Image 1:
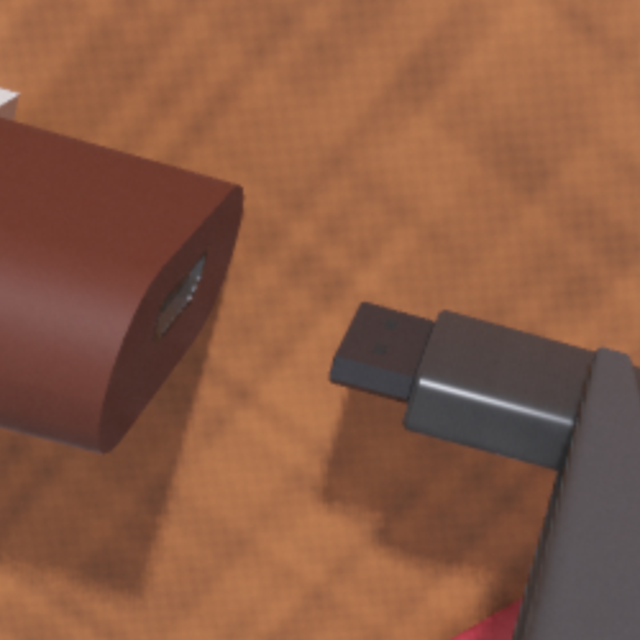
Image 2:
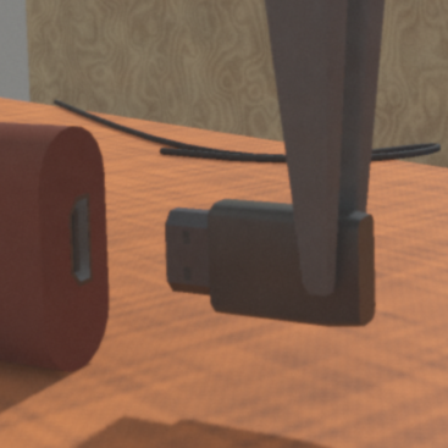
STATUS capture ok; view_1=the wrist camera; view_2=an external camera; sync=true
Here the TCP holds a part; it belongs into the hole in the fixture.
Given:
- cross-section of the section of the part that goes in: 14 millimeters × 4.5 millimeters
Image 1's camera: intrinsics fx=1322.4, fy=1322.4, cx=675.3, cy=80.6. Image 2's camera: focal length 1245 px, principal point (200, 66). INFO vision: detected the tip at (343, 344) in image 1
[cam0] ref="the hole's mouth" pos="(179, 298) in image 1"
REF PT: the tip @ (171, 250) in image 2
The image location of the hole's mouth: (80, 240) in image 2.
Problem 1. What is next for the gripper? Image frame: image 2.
It's lined up and straight, so guide it straight in.

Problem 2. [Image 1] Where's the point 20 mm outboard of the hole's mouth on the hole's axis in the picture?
(356, 346)

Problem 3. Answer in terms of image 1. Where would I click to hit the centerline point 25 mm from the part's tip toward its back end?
(557, 403)

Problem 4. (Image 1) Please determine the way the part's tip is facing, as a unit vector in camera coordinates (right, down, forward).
[-0.95, -0.29, -0.10]

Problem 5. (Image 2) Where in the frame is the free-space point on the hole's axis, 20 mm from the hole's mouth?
(178, 251)

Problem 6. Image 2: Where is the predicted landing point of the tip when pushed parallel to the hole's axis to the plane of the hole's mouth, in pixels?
(80, 240)

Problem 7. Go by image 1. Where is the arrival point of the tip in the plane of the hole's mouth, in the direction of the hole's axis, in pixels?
(179, 299)

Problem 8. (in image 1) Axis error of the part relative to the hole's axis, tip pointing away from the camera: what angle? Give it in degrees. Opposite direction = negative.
0
